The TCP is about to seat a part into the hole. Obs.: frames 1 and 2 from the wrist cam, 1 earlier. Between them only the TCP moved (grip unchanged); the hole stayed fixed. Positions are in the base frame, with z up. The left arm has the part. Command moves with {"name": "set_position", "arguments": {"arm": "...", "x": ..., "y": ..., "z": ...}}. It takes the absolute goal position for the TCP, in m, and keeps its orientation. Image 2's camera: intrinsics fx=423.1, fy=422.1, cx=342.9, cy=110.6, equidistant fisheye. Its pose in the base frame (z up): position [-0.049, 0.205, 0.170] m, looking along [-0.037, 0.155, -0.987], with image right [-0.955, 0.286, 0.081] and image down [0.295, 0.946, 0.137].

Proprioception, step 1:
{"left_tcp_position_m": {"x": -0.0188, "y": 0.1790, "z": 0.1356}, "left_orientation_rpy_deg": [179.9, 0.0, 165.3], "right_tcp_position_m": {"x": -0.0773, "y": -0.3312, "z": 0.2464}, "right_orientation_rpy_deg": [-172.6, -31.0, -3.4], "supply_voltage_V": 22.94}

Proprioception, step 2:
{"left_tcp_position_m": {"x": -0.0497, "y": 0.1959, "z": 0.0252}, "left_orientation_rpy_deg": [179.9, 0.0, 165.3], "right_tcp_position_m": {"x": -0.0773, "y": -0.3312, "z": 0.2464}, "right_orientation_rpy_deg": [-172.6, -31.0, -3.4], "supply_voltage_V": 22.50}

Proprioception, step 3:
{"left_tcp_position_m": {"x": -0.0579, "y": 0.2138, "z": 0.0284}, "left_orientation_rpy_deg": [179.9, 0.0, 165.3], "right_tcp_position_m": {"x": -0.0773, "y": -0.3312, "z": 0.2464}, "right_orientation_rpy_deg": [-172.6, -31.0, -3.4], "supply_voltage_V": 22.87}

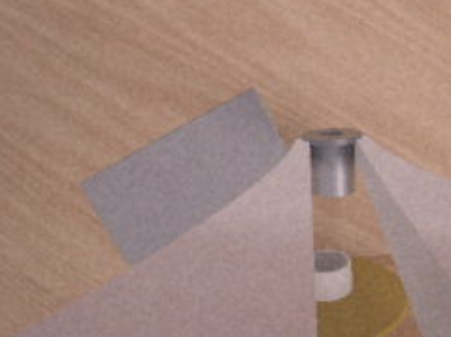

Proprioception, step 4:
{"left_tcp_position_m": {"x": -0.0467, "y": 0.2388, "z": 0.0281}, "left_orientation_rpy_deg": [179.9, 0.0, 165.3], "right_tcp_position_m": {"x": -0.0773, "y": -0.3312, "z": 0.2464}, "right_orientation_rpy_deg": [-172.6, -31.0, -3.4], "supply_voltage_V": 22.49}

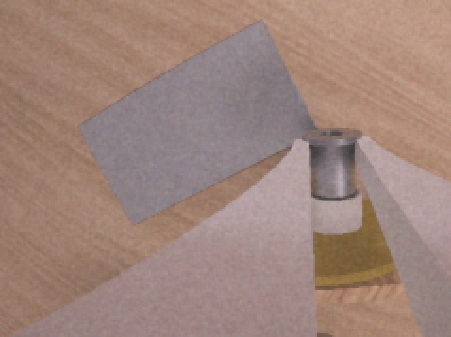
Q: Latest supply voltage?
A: 22.49 V
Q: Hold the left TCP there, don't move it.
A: {"name": "set_position", "arguments": {"arm": "left", "x": -0.0467, "y": 0.2388, "z": 0.0281}}
